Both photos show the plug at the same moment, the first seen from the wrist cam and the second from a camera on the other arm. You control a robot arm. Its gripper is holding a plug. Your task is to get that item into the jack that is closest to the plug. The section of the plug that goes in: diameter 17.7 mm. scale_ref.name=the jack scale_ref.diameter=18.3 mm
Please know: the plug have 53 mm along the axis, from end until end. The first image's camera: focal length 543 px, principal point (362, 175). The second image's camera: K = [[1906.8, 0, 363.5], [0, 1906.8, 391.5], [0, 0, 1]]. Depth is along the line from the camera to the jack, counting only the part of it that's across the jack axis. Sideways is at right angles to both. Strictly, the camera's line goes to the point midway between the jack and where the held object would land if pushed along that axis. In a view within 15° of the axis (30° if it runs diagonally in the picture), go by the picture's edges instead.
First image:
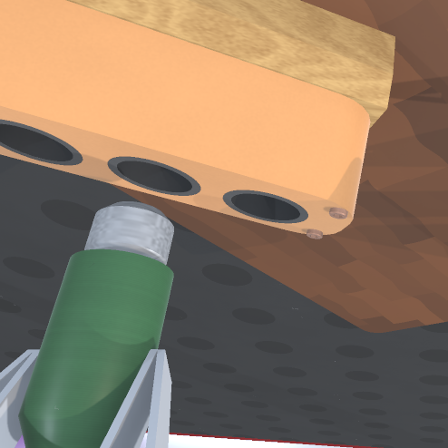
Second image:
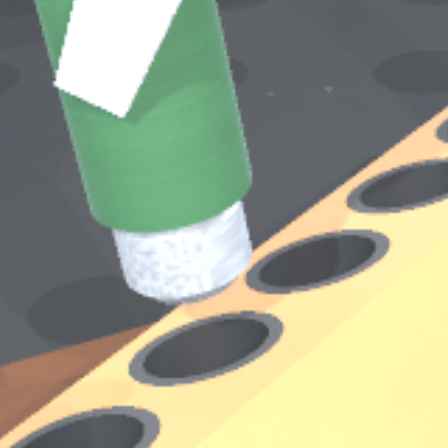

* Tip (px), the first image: (138, 213)
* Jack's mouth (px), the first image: (155, 177)
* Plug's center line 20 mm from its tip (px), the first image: (116, 294)
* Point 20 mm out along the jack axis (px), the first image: (128, 254)
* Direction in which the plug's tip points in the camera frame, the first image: [0.03, -0.85, 0.52]
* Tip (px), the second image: (192, 280)
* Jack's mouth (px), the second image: (205, 347)
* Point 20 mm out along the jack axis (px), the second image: (164, 216)
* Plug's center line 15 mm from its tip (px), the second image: (169, 184)
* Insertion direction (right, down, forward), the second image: [0.25, 0.88, 0.41]
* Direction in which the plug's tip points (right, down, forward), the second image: [0.15, 0.82, 0.55]
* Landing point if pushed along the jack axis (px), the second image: (212, 345)
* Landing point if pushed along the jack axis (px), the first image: (151, 175)

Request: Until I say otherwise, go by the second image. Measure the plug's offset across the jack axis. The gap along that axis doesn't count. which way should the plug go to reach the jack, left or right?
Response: left

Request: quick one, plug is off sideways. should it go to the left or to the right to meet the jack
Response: to the left

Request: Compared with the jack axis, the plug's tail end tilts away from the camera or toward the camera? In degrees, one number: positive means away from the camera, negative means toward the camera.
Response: -10

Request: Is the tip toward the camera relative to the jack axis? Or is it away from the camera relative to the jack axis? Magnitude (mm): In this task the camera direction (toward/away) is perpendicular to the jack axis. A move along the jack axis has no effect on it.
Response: Away, 0.2 mm

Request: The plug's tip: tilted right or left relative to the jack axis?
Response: Left

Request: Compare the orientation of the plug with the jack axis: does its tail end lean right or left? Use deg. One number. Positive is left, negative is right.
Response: -4

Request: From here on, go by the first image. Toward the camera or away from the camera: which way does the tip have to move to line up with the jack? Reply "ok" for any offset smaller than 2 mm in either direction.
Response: ok

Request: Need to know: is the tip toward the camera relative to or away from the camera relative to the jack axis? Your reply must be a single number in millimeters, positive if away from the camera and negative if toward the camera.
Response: -0.5
